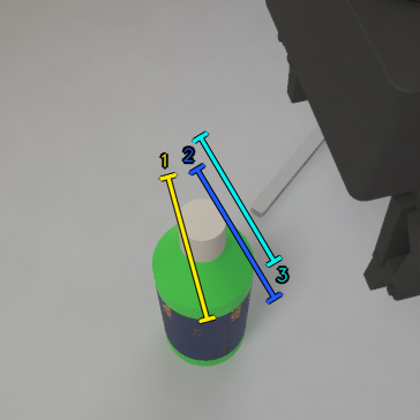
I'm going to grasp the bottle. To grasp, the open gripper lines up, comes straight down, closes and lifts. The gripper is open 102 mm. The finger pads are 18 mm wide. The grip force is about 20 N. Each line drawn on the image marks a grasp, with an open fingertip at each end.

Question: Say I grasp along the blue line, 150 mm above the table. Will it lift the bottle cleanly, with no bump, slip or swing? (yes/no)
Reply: no
